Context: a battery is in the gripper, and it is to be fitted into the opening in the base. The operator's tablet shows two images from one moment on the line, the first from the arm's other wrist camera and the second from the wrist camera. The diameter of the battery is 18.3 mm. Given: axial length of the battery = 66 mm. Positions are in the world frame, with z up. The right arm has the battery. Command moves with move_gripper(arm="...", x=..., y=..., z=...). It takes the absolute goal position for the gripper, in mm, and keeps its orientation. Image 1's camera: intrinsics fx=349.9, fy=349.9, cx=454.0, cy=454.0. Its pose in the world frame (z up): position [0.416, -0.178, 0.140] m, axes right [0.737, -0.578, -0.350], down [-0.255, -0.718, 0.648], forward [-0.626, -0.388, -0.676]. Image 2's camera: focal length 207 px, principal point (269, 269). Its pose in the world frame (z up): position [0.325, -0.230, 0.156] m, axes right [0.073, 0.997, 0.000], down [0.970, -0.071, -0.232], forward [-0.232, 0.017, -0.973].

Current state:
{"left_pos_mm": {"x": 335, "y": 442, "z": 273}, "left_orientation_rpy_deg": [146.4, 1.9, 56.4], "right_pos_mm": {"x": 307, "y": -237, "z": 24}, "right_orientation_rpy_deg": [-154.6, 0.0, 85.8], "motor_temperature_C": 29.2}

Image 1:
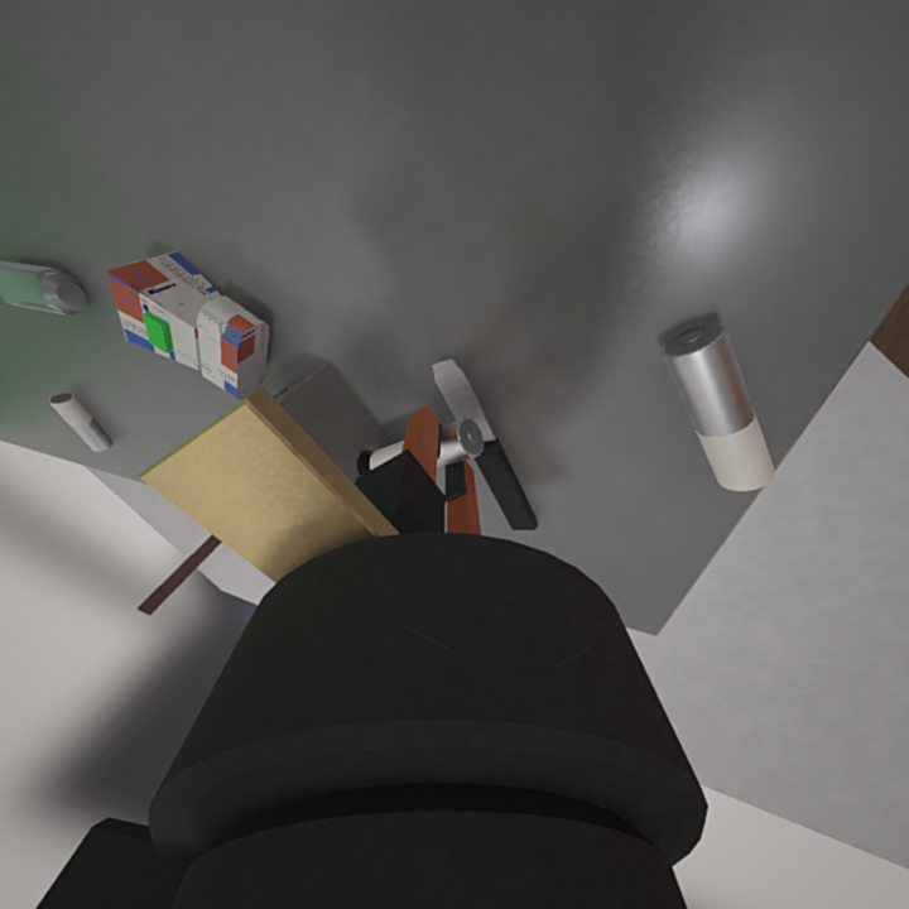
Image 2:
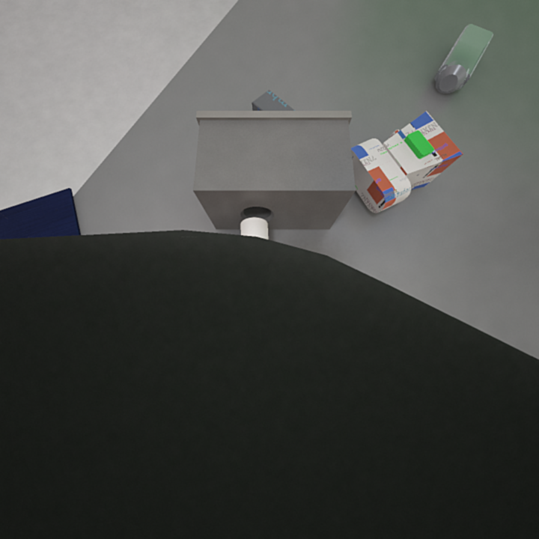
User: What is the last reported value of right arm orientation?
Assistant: [-154.6, 0.0, 85.8]
